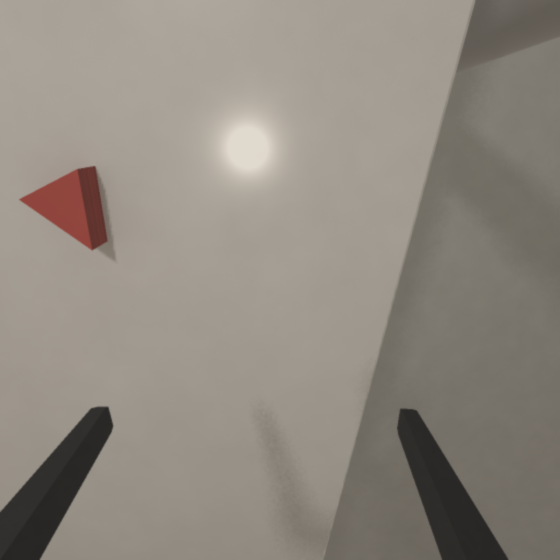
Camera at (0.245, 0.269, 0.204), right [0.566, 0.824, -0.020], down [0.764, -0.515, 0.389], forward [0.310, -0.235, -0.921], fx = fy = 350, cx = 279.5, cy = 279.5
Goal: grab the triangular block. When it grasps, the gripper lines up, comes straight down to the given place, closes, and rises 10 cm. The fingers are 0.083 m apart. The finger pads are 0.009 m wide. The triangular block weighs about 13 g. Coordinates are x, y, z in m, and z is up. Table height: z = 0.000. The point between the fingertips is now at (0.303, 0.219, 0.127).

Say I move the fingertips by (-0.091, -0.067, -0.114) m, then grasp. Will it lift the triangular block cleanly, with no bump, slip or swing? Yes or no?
Yes

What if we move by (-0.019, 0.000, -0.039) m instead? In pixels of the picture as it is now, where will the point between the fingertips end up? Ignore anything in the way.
(233, 307)

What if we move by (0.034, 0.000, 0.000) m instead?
(316, 485)

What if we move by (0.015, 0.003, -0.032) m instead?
(290, 377)

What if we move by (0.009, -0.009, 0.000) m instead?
(246, 449)

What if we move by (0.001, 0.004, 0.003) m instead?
(267, 421)

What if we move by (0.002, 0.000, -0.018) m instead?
(261, 381)

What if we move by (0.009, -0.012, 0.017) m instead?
(229, 507)
